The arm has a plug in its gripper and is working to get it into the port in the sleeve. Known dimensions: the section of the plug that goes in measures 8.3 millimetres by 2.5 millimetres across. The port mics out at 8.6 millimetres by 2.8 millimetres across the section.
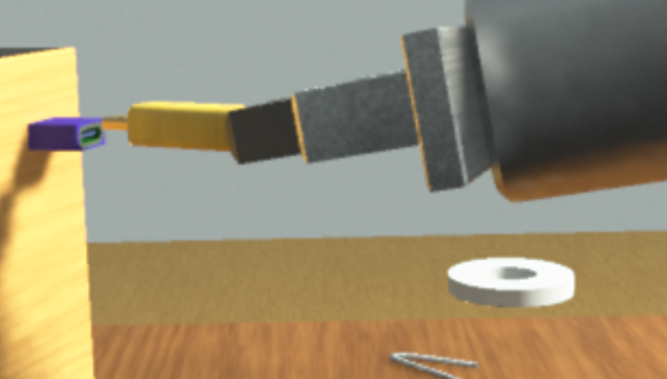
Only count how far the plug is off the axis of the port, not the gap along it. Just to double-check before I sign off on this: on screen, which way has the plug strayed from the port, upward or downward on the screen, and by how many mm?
Upward, 3 mm
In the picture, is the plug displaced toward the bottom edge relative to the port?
No
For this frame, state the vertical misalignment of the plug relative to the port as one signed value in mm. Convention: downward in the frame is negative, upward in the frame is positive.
+3 mm
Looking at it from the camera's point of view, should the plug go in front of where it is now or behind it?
behind
